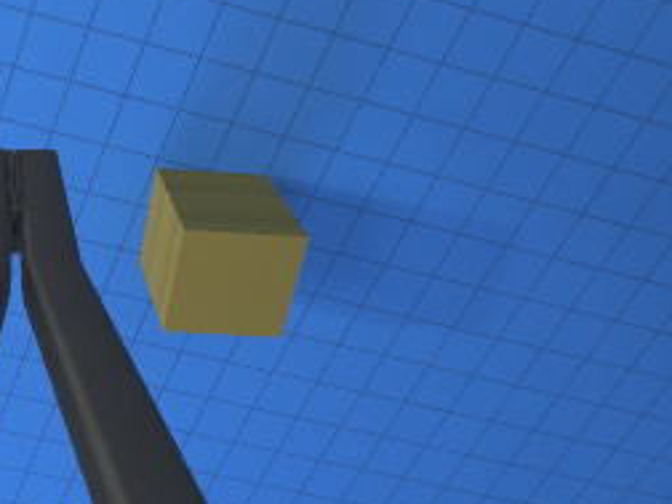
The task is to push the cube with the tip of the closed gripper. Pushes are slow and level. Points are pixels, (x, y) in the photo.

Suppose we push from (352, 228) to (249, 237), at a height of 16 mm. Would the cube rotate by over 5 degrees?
No.
